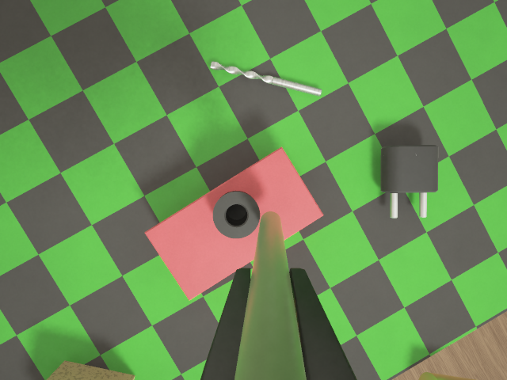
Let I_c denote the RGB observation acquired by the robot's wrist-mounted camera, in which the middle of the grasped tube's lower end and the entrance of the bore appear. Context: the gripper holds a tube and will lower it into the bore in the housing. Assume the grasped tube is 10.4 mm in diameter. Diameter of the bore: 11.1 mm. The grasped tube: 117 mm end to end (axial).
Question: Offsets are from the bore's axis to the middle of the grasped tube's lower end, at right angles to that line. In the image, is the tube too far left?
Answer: No
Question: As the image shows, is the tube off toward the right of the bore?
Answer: Yes
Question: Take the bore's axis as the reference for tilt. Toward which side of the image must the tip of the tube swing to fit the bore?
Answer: Left
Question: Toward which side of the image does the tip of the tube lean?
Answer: Right
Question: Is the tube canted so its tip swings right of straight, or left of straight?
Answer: Right
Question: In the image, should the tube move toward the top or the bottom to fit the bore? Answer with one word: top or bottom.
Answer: top
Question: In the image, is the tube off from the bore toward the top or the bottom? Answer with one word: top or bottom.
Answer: bottom
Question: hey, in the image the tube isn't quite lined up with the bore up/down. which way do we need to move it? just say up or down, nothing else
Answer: up
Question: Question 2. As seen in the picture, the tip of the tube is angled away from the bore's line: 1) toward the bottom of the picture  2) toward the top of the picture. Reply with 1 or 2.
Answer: 2
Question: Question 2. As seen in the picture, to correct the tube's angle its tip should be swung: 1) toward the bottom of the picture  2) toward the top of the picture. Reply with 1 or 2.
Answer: 1
